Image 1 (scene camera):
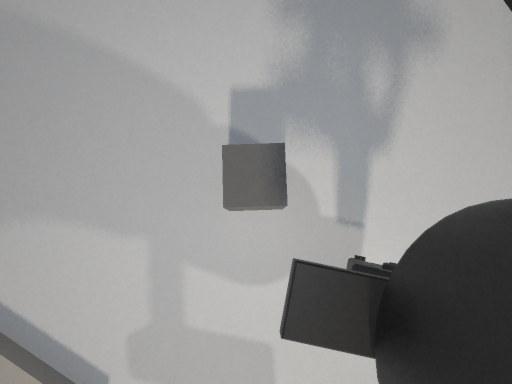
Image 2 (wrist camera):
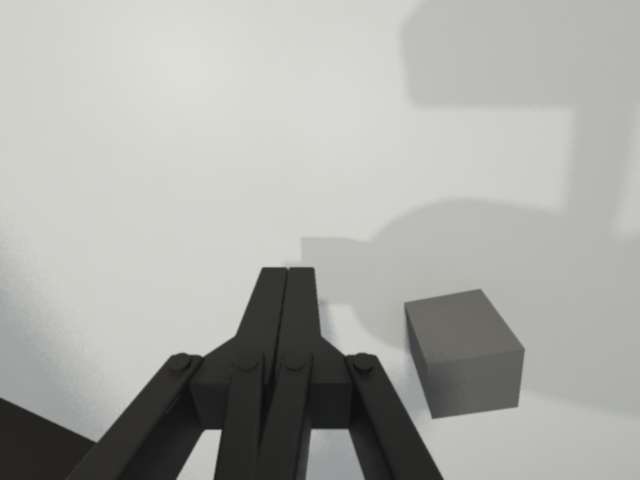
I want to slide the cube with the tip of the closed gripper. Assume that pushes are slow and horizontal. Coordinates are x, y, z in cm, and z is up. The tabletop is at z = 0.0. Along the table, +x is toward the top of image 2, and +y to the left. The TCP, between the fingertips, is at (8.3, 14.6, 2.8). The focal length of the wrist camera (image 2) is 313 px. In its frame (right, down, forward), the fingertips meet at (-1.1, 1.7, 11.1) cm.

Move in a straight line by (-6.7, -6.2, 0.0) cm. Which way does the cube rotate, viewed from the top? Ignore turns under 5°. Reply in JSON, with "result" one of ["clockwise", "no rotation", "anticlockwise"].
{"result": "anticlockwise"}

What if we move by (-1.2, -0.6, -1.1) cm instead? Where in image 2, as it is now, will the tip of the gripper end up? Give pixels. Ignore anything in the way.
(308, 294)

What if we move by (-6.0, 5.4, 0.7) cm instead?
(168, 411)
